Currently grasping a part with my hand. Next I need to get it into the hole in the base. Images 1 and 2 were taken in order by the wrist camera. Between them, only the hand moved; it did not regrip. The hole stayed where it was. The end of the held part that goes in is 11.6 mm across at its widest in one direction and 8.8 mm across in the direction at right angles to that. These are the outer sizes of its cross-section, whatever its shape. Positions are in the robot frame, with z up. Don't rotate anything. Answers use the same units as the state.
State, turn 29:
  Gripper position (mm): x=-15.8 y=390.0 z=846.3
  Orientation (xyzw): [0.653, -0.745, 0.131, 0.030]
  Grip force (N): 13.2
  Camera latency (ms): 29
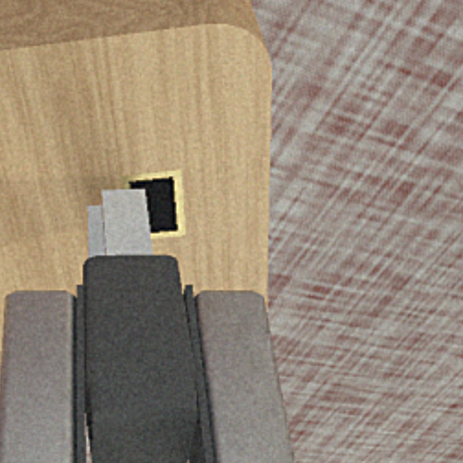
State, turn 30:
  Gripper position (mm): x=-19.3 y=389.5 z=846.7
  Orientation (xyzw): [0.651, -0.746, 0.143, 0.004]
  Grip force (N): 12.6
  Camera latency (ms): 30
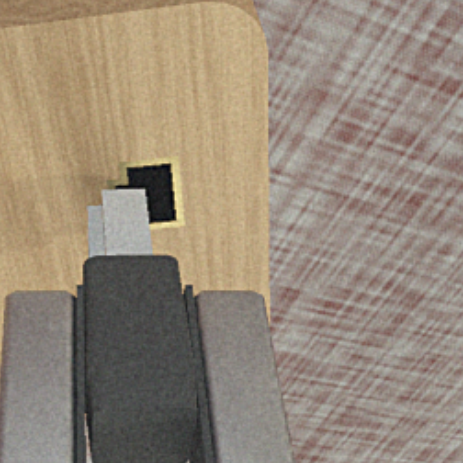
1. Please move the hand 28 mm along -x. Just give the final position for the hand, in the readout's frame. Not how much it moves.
x=-47.3 y=389.5 z=846.7

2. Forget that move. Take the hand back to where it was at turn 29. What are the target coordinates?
x=-15.8 y=390.0 z=846.3
